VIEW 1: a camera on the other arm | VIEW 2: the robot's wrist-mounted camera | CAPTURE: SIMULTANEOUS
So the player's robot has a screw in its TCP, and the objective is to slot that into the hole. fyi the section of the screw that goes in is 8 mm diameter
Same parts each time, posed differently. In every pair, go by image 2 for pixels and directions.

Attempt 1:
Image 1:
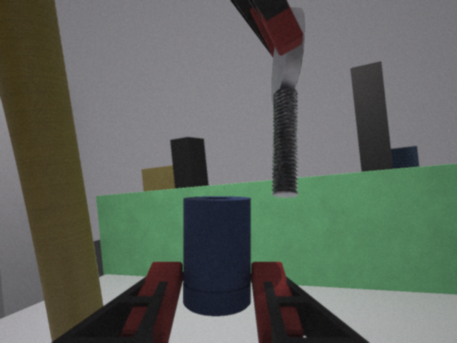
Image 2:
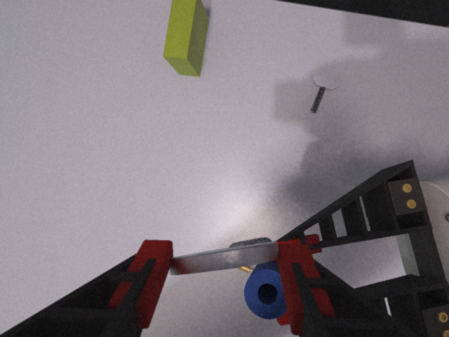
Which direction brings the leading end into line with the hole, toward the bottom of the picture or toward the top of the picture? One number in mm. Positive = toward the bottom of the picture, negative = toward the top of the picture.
+20.4
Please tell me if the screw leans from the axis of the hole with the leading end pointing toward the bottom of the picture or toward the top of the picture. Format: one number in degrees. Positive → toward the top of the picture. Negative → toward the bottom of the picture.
0
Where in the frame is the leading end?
(265, 245)
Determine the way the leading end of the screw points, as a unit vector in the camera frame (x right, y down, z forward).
[0.41, 0.14, 0.90]

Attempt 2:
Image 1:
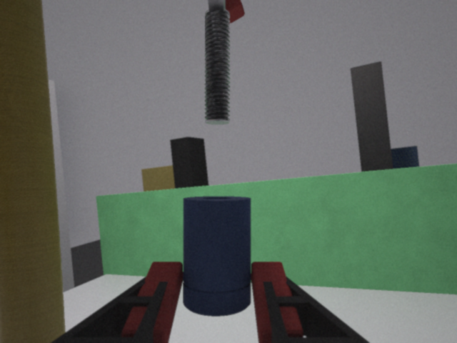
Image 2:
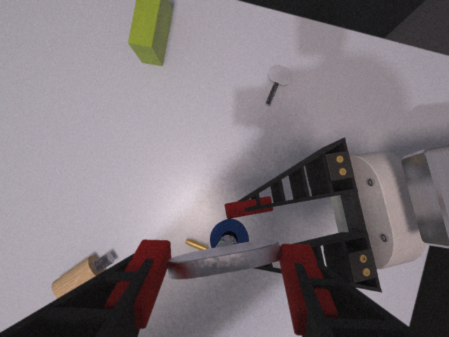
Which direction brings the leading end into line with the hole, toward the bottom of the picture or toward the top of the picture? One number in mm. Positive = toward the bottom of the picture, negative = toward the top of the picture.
0.0
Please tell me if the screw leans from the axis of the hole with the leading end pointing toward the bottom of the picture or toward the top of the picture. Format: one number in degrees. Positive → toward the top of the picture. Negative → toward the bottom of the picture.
0
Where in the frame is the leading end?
(228, 243)
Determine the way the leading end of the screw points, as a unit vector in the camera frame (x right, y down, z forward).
[0.04, 0.14, 0.99]

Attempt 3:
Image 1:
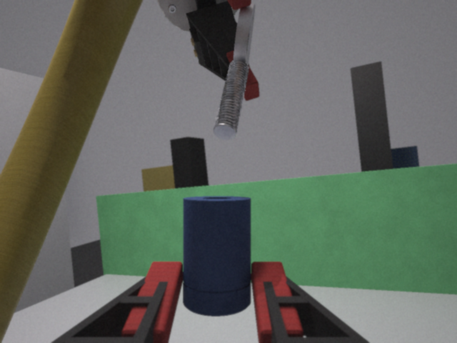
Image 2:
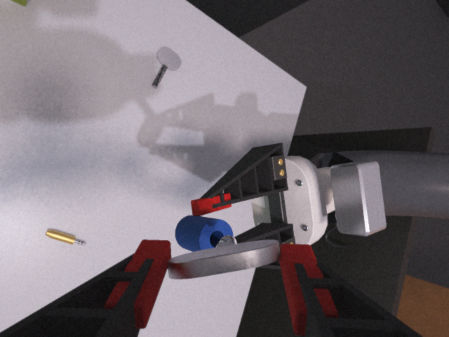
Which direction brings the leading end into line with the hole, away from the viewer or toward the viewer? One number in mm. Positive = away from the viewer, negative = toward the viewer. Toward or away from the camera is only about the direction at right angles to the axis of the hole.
+6.6
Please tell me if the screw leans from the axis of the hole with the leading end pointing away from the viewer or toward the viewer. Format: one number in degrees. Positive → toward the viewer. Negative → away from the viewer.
-34
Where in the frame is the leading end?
(228, 243)
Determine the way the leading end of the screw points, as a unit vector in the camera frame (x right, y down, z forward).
[0.04, 0.14, 0.99]
